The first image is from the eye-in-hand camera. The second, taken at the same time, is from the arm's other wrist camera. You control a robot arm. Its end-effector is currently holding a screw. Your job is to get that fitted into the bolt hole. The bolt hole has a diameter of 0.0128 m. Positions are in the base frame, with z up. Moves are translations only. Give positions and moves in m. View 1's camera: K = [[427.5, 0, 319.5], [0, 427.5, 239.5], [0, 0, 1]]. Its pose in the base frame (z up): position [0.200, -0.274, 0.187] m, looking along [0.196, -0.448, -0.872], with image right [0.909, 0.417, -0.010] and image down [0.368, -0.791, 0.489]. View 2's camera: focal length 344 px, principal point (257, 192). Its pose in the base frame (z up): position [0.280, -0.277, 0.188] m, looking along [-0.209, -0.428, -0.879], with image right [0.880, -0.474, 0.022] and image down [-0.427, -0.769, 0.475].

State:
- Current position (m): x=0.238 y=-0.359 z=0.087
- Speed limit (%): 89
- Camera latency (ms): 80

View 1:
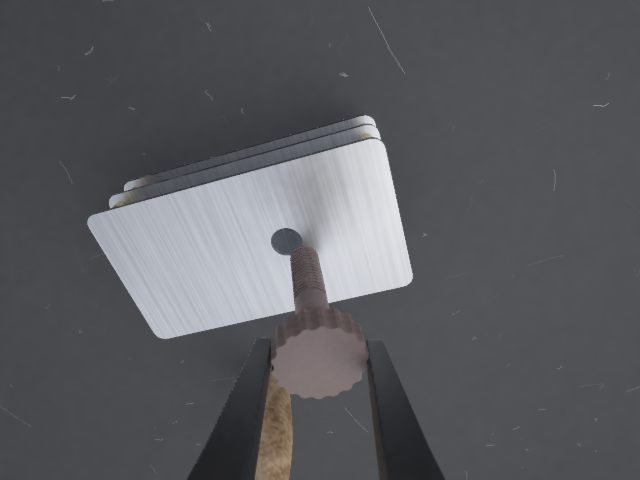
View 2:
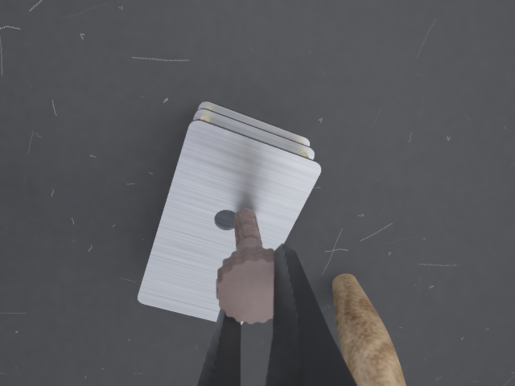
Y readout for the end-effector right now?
-0.359
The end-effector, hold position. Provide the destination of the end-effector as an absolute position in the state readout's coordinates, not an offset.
x=0.238 y=-0.359 z=0.087
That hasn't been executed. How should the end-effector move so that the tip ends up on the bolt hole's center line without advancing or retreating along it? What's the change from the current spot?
x=-0.009 y=0.003 z=0.000
